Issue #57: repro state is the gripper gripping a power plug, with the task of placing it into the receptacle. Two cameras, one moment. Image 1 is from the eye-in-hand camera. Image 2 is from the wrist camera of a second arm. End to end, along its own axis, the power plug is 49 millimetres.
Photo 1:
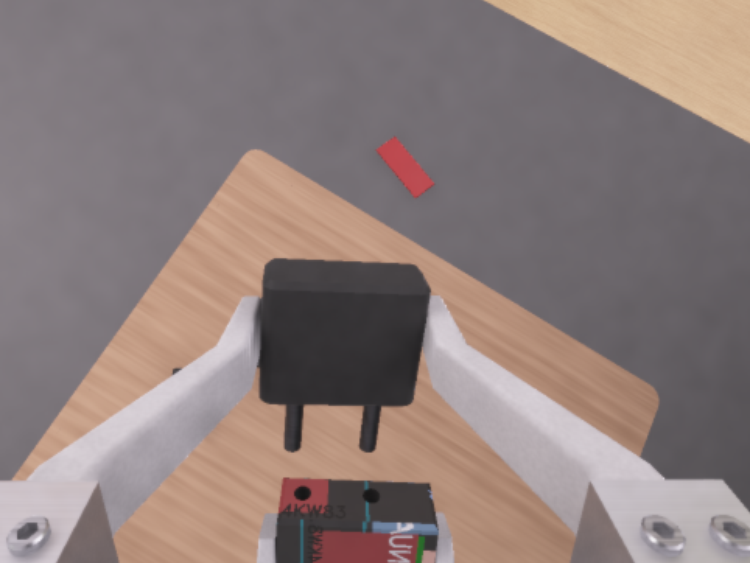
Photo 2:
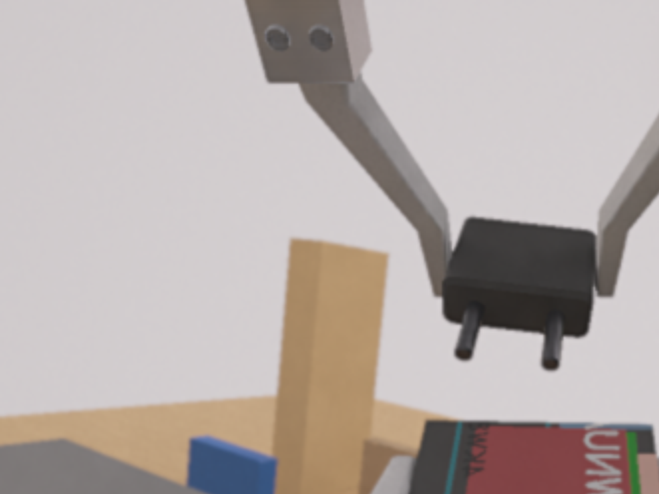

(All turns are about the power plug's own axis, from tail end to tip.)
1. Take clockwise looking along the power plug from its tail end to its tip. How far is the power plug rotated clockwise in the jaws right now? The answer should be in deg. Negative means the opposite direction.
-4

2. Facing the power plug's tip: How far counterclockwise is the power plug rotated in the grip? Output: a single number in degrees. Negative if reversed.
-4

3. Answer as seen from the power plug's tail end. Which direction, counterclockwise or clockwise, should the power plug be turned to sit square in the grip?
clockwise

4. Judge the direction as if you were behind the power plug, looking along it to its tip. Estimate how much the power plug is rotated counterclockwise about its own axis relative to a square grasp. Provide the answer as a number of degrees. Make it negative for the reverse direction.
4
